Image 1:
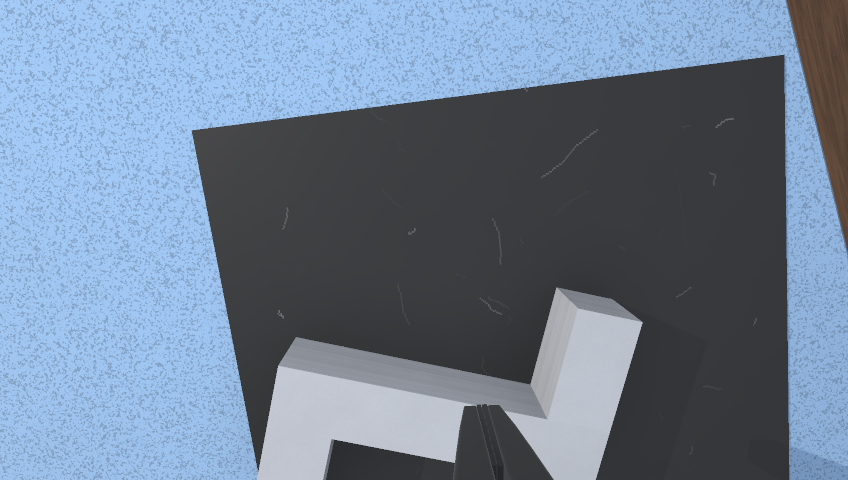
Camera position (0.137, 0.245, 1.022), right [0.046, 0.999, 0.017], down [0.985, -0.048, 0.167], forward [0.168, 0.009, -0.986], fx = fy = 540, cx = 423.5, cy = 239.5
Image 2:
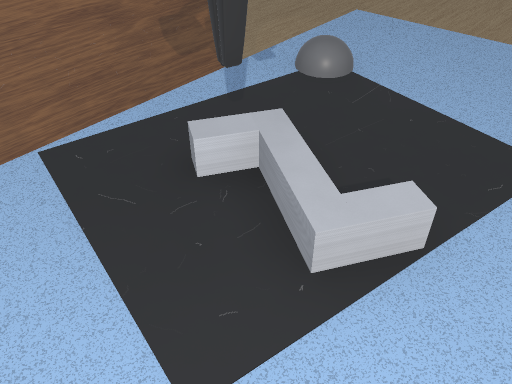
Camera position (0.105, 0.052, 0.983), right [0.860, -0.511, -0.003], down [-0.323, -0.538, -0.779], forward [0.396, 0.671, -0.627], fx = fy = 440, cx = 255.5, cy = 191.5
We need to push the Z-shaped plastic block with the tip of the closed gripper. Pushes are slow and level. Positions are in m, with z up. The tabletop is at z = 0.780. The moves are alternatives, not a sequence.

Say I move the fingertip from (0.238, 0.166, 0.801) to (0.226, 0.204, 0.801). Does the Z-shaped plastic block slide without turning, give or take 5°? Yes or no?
No

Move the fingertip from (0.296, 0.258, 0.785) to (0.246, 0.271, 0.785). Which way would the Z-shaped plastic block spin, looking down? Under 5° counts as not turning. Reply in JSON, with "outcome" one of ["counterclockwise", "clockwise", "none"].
{"outcome": "counterclockwise"}

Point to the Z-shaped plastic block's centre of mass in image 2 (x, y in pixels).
(294, 178)

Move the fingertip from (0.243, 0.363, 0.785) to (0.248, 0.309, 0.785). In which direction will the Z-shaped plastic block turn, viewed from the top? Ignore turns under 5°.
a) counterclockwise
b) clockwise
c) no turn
c

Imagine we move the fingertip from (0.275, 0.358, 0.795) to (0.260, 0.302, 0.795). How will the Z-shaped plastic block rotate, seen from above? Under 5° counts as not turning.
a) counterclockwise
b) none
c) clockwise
b

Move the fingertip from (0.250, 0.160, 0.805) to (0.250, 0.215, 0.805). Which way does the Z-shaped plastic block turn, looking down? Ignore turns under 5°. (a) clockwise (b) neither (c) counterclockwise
b

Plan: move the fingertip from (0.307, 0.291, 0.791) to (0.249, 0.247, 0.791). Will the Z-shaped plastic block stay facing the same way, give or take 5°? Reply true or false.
false

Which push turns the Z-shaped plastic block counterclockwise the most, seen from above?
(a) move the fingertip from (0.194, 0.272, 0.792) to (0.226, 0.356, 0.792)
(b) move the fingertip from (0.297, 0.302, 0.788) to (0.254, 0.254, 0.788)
(b)

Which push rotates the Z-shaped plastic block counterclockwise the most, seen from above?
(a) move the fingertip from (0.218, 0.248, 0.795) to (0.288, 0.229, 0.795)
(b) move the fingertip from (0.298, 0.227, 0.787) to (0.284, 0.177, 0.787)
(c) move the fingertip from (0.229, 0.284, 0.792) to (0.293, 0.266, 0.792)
(a)

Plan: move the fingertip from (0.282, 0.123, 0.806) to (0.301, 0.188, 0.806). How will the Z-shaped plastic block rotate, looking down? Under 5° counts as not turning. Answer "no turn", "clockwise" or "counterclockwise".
counterclockwise

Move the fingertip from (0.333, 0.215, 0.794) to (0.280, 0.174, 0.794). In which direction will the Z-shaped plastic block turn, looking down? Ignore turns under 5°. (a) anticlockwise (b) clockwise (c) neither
b
